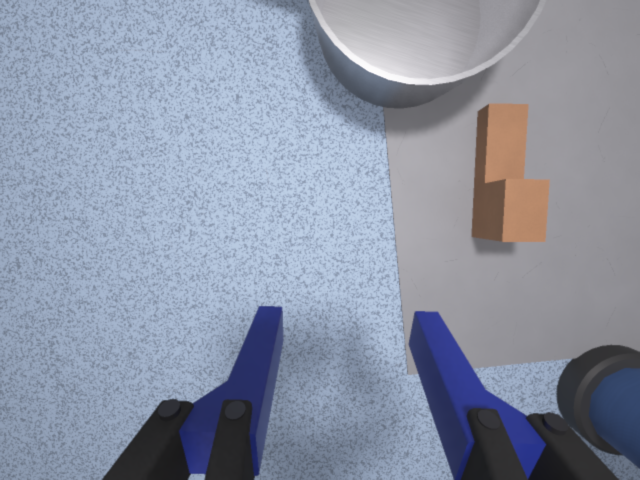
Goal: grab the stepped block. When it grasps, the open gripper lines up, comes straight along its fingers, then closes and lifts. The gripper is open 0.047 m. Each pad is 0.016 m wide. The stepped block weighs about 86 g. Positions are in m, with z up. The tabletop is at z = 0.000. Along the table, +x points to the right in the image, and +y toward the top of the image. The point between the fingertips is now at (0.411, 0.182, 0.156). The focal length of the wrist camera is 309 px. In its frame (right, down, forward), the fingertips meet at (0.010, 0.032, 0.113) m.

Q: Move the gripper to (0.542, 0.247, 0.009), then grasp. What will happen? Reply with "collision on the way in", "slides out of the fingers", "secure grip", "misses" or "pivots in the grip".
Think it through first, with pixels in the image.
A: Open fingertips: (466, 184) and (523, 186)
Their height above the table: 0.009 m
Way in: clear.
The fingers overlap it by 0.042 m from their tips.
Width at the pads: 0.030 m
Once gripped, the pads press on it head-on.
Weight: about 86 g
Center of mass: (504, 188)
The pads can hold that.
Answer: secure grip

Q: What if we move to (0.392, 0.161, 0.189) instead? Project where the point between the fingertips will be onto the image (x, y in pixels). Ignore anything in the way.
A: (285, 449)

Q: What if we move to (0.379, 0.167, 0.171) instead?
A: (250, 389)
